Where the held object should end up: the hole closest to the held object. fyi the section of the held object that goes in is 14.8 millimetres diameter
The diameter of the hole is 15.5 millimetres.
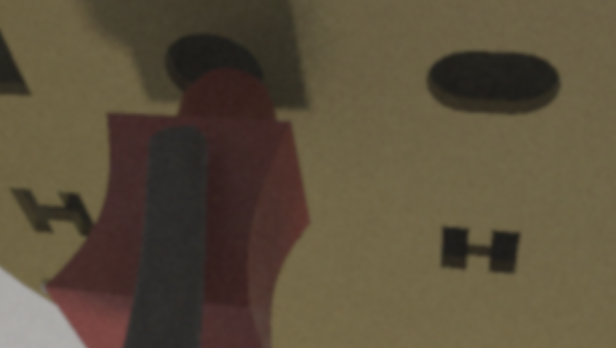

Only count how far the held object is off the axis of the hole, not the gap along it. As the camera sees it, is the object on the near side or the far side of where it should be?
the far side

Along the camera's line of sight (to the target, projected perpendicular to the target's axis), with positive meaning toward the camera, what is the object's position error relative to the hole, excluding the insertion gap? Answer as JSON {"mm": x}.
{"mm": -2}

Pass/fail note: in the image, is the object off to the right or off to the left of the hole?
Off to the right

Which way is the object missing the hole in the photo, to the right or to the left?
It's missing it to the right.

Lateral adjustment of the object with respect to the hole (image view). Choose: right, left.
Left
